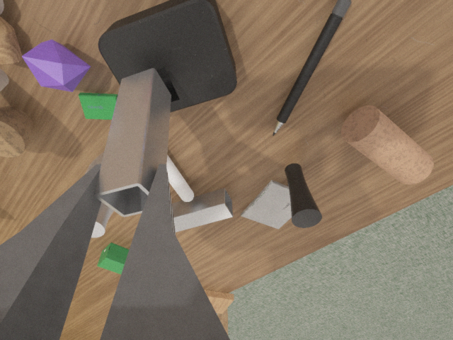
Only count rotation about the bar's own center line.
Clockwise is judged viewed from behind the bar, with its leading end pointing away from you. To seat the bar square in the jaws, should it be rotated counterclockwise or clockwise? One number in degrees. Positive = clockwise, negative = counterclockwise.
+18.6
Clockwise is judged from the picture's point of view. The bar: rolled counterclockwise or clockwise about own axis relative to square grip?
counterclockwise
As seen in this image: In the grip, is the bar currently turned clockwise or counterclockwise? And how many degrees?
counterclockwise, 18.6°
